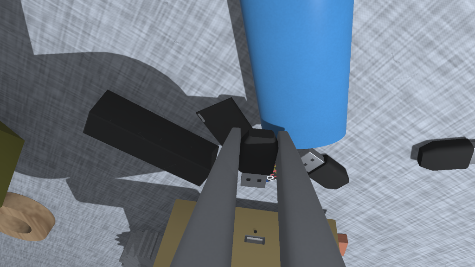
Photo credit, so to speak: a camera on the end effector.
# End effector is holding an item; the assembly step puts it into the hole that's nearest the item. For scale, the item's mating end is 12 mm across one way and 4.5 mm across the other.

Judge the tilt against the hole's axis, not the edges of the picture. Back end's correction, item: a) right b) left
b
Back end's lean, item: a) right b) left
a
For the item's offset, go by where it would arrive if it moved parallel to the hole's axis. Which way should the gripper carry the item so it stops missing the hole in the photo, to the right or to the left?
It should carry it to the right.
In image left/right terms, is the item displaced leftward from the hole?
Yes
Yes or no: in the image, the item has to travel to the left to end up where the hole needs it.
No
